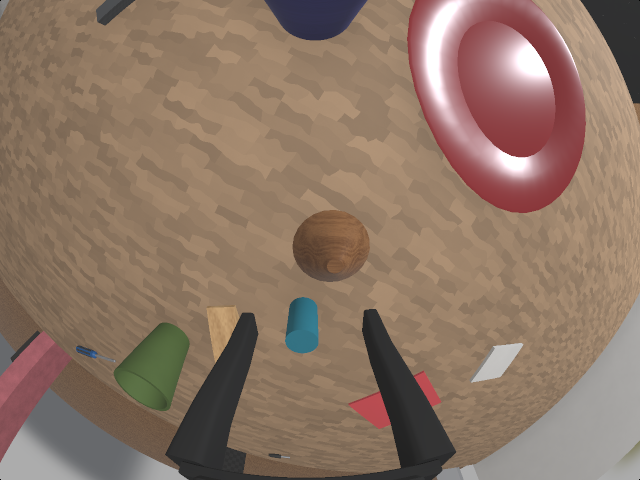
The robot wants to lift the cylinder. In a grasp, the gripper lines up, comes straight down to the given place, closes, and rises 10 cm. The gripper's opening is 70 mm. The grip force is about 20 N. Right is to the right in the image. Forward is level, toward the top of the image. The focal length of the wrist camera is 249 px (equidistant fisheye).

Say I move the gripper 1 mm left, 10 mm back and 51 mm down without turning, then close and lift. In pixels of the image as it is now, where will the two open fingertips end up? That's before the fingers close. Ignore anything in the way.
(267, 295) and (349, 292)

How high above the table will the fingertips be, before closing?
10 mm

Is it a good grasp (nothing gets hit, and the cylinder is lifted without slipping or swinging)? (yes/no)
no
